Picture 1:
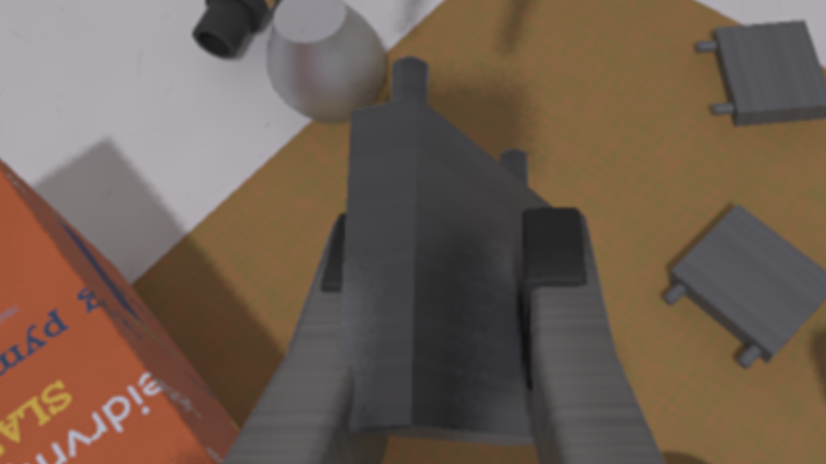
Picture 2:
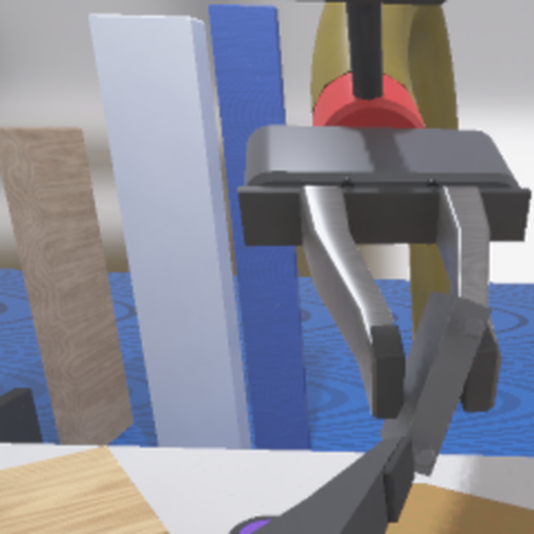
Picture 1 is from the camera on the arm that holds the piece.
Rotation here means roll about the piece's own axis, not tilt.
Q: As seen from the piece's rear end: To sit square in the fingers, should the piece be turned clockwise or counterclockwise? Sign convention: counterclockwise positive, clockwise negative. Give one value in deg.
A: -22
